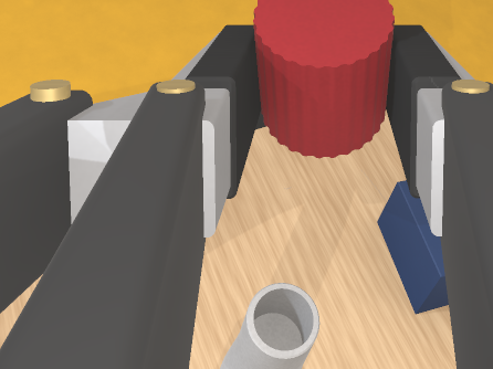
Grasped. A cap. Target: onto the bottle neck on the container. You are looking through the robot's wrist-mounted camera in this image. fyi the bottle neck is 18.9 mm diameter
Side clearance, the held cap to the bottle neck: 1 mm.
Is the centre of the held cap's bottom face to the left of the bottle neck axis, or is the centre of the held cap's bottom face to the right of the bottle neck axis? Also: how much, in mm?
8.9 mm left
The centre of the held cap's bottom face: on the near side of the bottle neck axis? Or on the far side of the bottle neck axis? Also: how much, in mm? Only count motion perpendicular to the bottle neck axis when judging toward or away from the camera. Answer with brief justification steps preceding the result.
Lower end at x=323, y=105, bottle neck at x=283, y=318
Gap along the axis ≈ 74.5 mm
Pushed straight on, it lands at x=260, y=283
Its miss has a component of 22.9 px to the far side
Scale that way ≈ 3.84 px/mm
Offset = 22.9 / 3.84 = 6.0 mm
So: 6.0 mm to the far side
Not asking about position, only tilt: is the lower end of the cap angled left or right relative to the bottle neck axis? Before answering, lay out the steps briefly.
Lower end at x=323, y=105
20 mm back along its center line: x=324, y=34
If it were straight, that would be at x=348, y=34
The difference has a component of 22.9 px left
At about 5.62 px/mm, that's 22.9 / 5.62 = 4.1 mm
Its upper end leans asin(4.1 / 20) = 12° that way, so its lower end points right
So: Right
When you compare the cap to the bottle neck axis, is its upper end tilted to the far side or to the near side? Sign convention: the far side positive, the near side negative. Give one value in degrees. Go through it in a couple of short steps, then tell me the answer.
Lower end at x=323, y=105
20 mm back along its center line: x=324, y=34
If it were straight, that would be at x=348, y=34
The difference has a component of 6.9 px to the near side
At about 3.91 px/mm, that's 6.9 / 3.91 = 1.8 mm
Its upper end leans asin(1.8 / 20) = 5° that way, so its lower end points to the far side
So: -5
